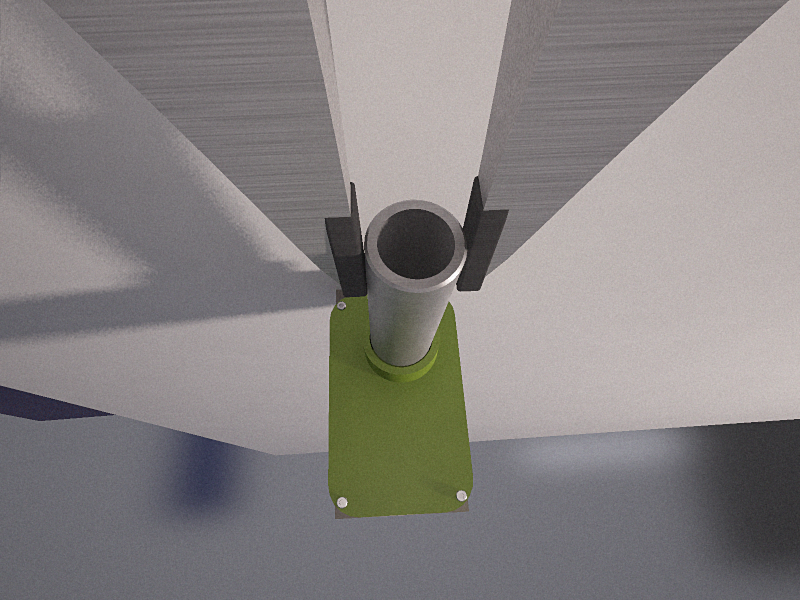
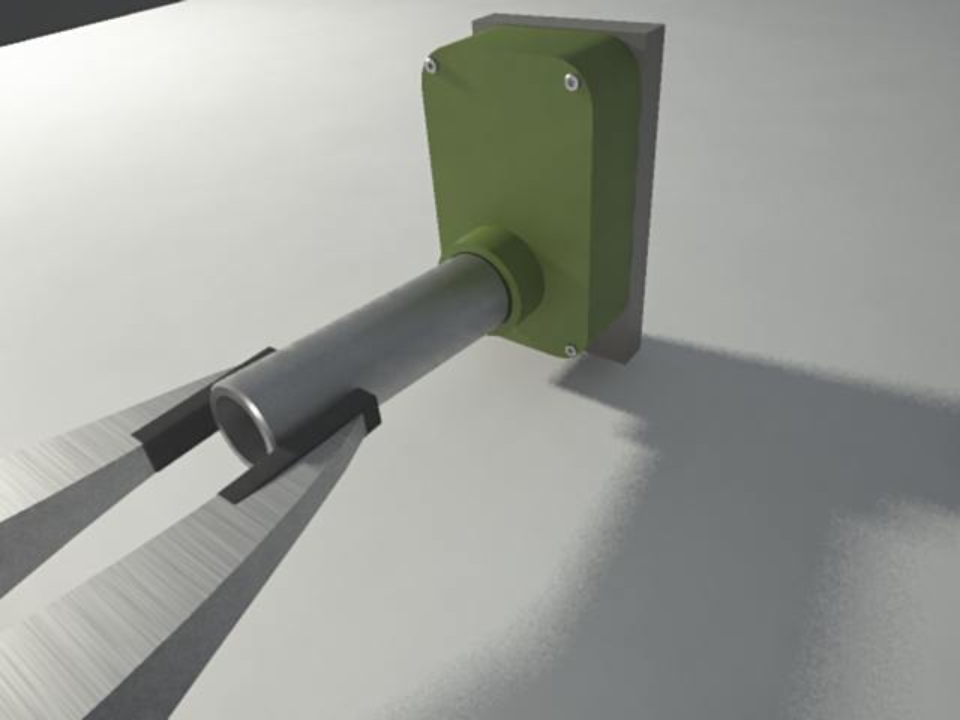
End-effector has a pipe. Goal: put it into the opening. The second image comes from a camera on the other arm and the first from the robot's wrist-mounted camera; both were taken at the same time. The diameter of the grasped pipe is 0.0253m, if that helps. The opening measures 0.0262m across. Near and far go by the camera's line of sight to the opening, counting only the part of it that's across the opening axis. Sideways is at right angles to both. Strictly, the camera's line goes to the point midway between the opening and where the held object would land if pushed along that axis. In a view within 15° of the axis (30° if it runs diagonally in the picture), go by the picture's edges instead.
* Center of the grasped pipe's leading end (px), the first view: (401, 335)
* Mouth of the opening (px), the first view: (401, 336)
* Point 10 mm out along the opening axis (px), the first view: (401, 328)
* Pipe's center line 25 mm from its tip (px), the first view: (404, 317)
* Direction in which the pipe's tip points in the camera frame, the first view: [-0.03, 0.35, 0.94]
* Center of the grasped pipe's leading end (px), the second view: (475, 292)
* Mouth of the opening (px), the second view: (477, 290)
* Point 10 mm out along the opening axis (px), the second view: (457, 305)
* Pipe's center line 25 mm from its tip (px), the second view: (419, 325)
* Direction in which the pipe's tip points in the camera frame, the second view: [0.63, -0.44, 0.64]
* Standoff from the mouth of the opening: 1 mm
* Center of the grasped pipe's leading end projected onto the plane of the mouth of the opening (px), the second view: (477, 290)
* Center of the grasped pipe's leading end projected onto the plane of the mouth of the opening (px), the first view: (401, 336)
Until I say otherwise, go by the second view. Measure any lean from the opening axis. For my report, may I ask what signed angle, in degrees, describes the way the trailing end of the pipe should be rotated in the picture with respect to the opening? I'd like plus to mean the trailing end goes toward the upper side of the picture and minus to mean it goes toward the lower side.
-4.5°
